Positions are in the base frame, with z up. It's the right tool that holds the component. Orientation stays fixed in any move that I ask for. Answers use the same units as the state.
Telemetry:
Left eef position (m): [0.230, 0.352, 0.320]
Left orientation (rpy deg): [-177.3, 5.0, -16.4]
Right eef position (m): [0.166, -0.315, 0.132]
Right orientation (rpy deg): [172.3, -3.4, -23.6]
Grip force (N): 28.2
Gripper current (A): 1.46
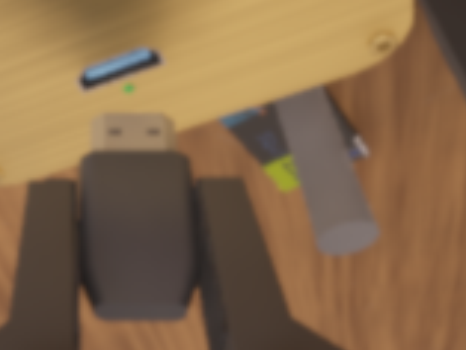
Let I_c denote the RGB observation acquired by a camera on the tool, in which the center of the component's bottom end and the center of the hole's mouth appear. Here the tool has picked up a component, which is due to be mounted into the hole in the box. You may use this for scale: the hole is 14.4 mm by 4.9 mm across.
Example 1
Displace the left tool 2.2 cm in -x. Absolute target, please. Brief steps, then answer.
Now at [0.230, 0.352, 0.320]
Move by [-0.022, 0.000, 0.000]
x: 0.230 - 0.022 = 0.208
y: 0.352 + 0.000 = 0.352
z: 0.320 + 0.000 = 0.320
Final answer: [0.208, 0.352, 0.320]
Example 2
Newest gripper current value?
1.46 A
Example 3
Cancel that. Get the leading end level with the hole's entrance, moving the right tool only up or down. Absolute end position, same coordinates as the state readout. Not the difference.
[0.166, -0.315, 0.124]
